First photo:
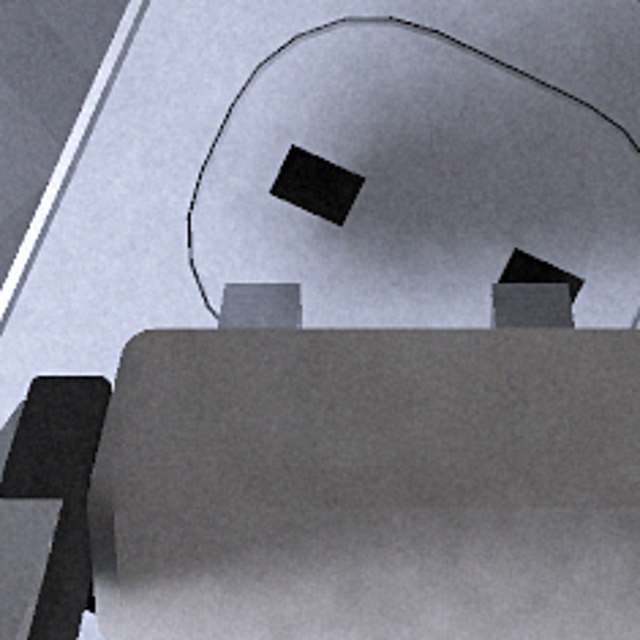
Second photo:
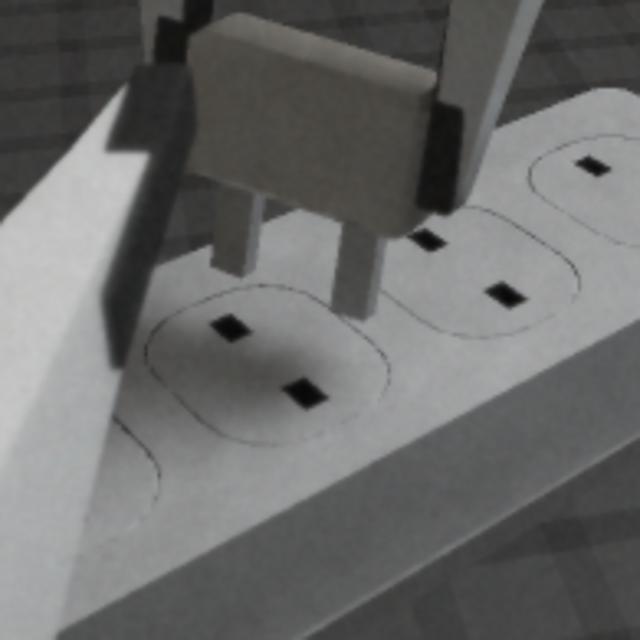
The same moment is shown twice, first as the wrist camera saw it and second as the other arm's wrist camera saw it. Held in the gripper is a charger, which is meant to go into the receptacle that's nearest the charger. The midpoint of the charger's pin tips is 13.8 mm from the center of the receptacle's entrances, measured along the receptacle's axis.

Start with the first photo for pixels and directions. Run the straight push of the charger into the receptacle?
Not yet. Swing the charger's rear end 4° to the right and 10° toward the top of the picture, pivoting on its leading end. Twist it 26° clockwise, as seen from its rear end. Move the charger 4.0 mm to the right and 2.1 mm toward the top of the picture. Then guide it straight in.
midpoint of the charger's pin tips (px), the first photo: [396, 302]
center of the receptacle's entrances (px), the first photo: [428, 237]
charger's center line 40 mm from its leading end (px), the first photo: [396, 562]
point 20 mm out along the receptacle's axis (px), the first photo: [451, 297]
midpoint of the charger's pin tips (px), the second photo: [291, 291]
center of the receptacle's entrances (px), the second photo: [266, 359]
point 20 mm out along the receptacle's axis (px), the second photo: [262, 261]
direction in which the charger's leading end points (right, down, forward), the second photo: [-0.17, 0.91, 0.37]
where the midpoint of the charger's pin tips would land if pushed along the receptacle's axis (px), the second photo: [293, 359]
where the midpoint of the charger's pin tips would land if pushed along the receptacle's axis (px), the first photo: [384, 261]
